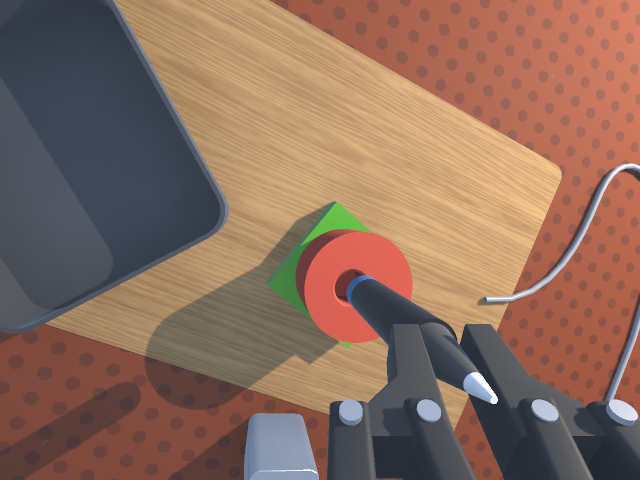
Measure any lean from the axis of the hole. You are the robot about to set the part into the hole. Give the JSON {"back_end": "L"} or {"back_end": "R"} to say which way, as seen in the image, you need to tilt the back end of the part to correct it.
{"back_end": "R"}

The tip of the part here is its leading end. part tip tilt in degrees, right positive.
3

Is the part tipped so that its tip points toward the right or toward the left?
Its tip points toward the right.

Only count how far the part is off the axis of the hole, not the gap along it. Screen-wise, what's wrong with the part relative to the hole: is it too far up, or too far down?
It's too far up on the screen.
